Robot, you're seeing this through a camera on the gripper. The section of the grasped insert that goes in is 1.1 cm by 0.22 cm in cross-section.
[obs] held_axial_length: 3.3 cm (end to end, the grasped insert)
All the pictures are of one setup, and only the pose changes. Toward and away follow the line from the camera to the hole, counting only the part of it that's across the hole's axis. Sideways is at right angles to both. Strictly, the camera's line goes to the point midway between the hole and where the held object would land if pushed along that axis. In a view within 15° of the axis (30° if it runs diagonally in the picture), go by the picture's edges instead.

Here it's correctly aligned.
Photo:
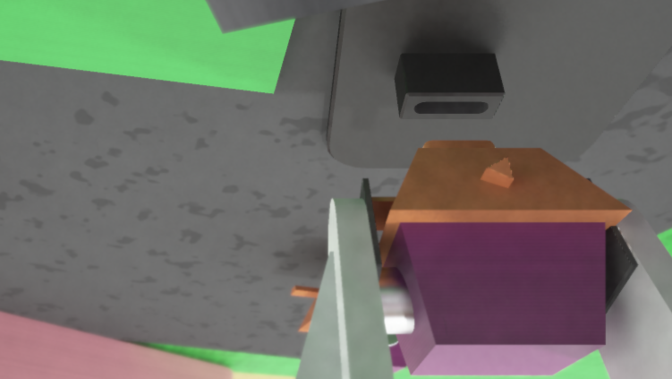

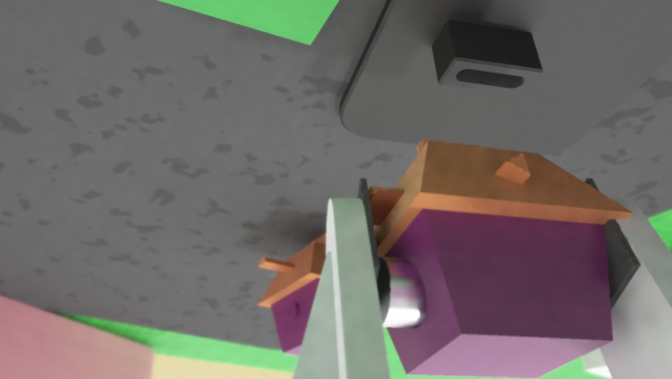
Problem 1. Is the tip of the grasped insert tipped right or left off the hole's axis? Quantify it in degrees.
left, 3 degrees
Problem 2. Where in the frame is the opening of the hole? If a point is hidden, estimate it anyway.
(490, 78)
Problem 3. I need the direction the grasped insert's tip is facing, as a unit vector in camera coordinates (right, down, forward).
[-0.04, -0.82, 0.57]

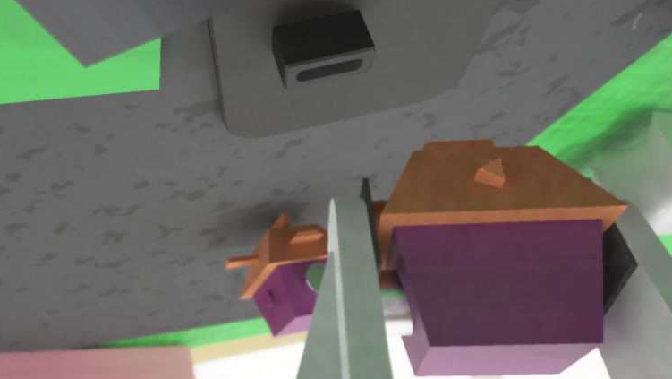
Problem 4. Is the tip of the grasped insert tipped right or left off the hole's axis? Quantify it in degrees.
right, 12 degrees
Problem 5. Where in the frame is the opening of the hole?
(329, 70)
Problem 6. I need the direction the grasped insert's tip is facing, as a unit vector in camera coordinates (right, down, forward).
[0.00, -0.85, 0.52]
